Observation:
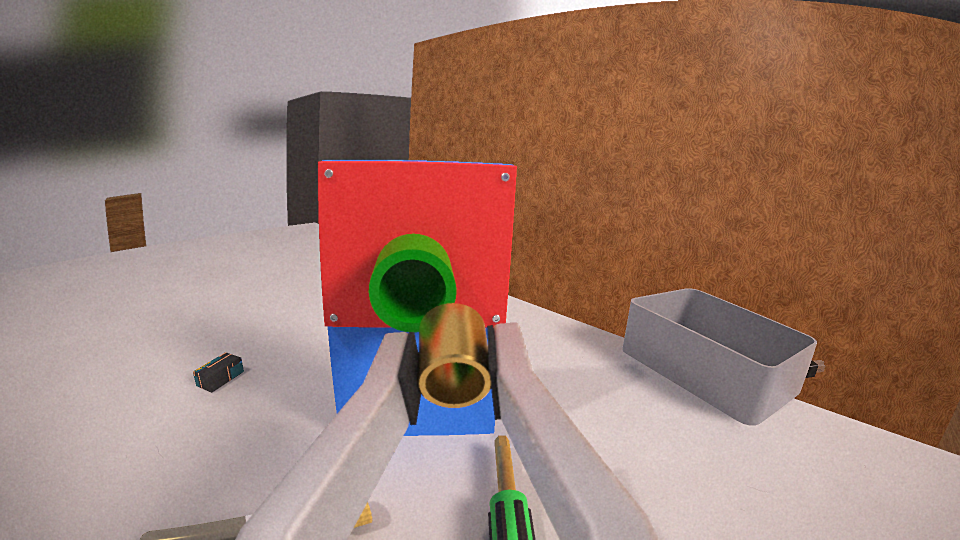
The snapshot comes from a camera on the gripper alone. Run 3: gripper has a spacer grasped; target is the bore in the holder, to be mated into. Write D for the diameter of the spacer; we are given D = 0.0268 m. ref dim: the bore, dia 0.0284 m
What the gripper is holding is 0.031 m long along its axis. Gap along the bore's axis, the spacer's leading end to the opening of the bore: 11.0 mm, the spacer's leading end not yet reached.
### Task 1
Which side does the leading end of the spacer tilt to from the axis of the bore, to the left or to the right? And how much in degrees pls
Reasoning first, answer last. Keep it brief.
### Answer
Leading end at (452, 330)
30 mm back along its center line: (454, 381)
If it were straight, that would be at (459, 366)
The difference has a component of 5.1 px to the left
At about 2.87 px/mm, that's 5.1 / 2.87 = 1.8 mm
Its back end leans asin(1.8 / 30) = 3° that way, so its leading end points to the right
So: 3° right
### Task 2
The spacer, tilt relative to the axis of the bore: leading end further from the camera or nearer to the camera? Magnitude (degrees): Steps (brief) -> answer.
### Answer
Leading end at (452, 330)
30 mm back along its center line: (454, 381)
If it were straight, that would be at (459, 366)
The difference has a component of 16.5 px further from the camera
At about 2.45 px/mm, that's 16.5 / 2.45 = 6.7 mm
Its back end leans asin(6.7 / 30) = 13° that way, so its leading end points nearer to the camera
So: 13° nearer
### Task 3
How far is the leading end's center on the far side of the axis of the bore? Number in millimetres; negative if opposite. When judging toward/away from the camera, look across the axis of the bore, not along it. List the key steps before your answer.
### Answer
Leading end at (452, 330), bore at (412, 292)
Gap along the axis ≈ 11.0 mm
Pushed straight in, it lands at (450, 319)
Its miss has a component of 30.5 px further from the camera
Scale that way ≈ 2.2 px/mm
Offset = 30.5 / 2.2 = 13.9 mm
So: 13.9
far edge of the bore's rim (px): (415, 323)
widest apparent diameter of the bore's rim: 67 px
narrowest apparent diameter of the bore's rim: 63 px
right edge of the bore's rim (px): (446, 289)
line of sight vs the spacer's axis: 38°
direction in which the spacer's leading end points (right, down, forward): [-0.08, -0.50, 0.86]
